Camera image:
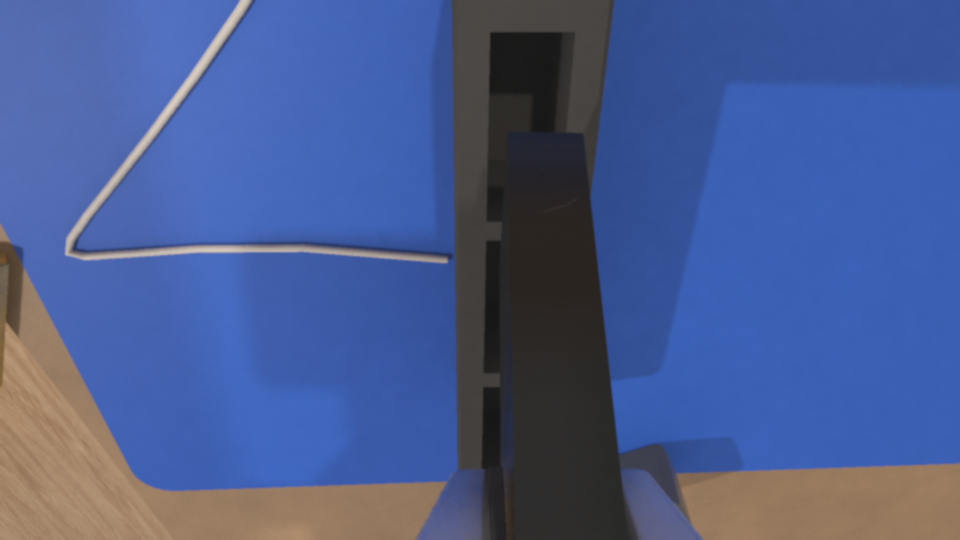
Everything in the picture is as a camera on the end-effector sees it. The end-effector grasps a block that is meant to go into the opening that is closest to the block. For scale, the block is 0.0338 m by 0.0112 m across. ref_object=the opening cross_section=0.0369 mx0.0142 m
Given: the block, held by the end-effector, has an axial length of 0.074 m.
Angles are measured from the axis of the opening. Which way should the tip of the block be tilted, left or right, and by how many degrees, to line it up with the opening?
Left, 5 degrees
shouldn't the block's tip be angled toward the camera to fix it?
no
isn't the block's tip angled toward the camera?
yes
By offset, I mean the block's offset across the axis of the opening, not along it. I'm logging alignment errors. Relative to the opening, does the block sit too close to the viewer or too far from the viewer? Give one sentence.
It sits too far from the viewer.
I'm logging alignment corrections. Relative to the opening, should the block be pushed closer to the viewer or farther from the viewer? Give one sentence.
It should be pushed closer to the viewer.
